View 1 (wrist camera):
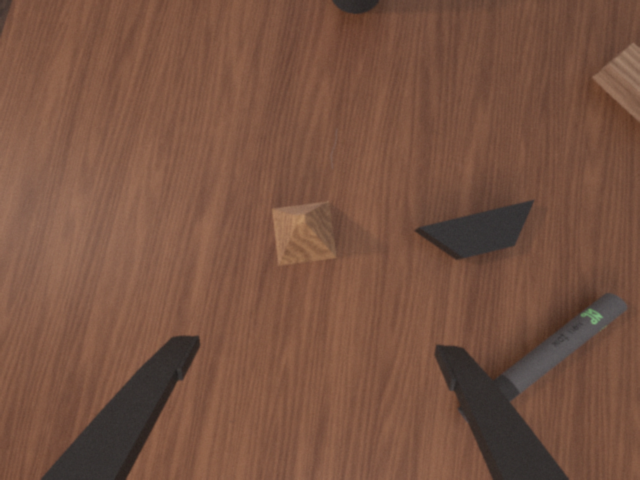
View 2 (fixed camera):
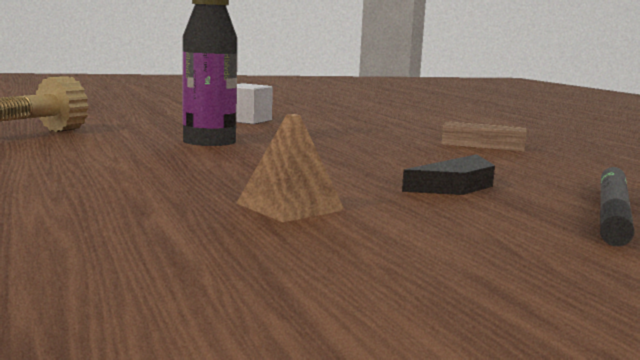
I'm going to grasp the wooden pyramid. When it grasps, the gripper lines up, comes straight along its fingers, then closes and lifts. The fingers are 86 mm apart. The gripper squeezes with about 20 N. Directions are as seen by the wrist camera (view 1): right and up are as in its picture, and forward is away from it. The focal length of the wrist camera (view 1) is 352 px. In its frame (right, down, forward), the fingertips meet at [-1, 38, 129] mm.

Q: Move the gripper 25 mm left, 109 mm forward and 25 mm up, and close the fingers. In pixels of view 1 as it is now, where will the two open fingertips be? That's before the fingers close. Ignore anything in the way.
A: [217, 257] and [344, 262]

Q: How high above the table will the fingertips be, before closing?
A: 32 mm

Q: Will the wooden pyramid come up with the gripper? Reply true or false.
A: false

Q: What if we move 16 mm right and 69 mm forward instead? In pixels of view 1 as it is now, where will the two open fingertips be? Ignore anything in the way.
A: [271, 305] and [423, 311]

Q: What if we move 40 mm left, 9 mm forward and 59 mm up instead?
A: [105, 182] and [325, 190]

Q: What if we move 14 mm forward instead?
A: [212, 330] and [423, 338]

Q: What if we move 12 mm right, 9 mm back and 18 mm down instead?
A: [225, 398] and [476, 408]

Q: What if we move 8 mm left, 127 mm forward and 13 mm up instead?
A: [248, 273] and [366, 277]

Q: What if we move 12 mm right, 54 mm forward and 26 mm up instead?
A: [258, 261] and [424, 267]

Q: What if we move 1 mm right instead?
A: [202, 340] and [437, 349]

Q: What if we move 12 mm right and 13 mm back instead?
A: [222, 351] and [483, 361]
